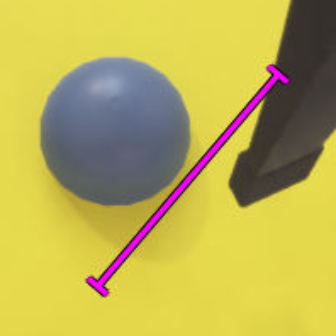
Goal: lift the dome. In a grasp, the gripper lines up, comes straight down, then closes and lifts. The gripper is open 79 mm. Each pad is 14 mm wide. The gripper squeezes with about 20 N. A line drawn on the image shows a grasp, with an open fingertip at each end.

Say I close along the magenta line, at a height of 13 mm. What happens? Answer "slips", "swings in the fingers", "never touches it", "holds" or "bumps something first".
never touches it
